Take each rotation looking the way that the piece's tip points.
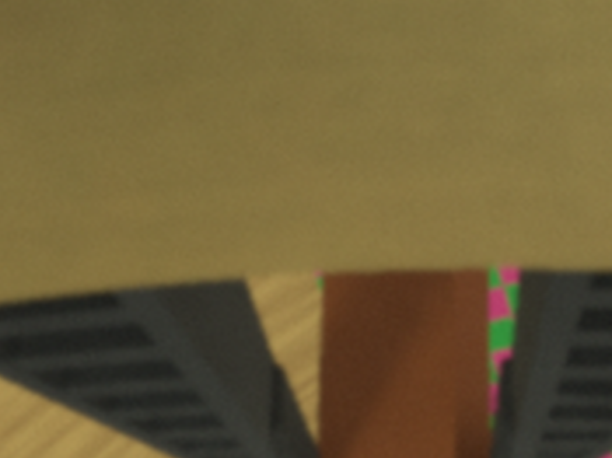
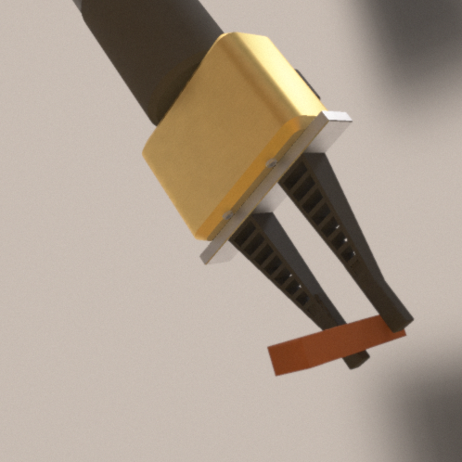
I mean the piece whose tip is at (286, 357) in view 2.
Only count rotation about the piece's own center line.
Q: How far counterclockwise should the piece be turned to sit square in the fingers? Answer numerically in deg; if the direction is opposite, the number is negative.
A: -22

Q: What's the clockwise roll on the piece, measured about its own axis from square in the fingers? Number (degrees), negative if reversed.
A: -22
